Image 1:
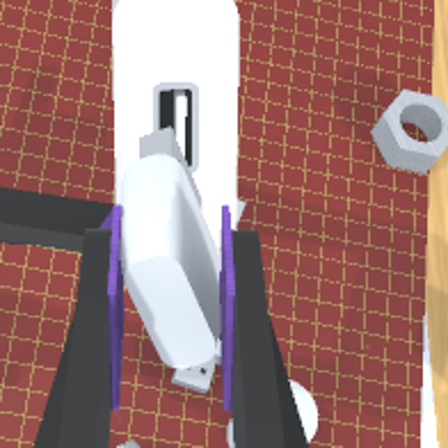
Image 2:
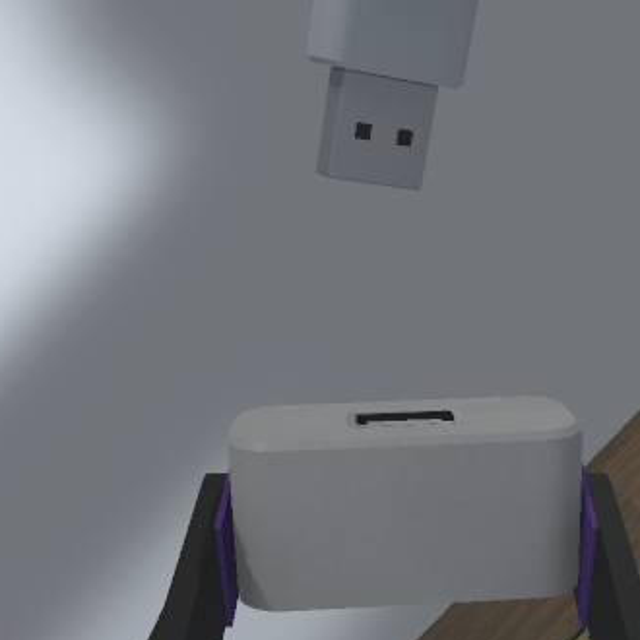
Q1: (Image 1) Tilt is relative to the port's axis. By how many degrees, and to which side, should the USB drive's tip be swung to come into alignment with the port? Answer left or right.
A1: 4 degrees, left
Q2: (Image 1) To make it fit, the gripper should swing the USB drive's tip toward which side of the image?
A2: Left
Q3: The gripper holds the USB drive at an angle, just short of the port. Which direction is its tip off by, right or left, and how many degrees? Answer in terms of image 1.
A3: Right, 4 degrees
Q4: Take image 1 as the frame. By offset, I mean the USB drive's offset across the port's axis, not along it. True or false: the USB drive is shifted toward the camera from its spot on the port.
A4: True
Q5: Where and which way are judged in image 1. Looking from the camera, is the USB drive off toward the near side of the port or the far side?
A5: Near side
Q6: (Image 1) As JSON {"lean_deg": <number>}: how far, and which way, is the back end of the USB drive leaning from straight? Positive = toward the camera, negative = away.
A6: {"lean_deg": -11}
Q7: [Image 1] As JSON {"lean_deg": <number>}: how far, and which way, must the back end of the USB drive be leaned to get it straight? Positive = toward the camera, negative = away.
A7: {"lean_deg": 11}
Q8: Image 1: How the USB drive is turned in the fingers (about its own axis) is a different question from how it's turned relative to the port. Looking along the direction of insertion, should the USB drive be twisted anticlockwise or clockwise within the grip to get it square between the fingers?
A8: clockwise
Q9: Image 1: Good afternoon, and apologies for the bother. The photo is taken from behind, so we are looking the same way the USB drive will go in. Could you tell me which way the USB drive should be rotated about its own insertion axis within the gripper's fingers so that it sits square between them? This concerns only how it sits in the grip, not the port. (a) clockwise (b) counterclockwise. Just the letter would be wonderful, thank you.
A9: a
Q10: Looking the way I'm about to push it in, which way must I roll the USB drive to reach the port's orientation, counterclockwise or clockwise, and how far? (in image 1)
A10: Clockwise, 21°.
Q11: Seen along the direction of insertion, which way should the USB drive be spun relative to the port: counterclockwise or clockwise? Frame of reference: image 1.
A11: It should be spun clockwise.
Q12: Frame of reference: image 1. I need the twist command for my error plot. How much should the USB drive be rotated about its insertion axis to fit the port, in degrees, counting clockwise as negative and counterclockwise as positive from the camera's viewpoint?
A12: -21°
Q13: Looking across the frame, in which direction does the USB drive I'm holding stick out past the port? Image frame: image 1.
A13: To the left.
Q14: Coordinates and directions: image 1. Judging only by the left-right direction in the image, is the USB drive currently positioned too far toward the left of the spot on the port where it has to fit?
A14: Yes
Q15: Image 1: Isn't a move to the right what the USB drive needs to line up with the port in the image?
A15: Yes
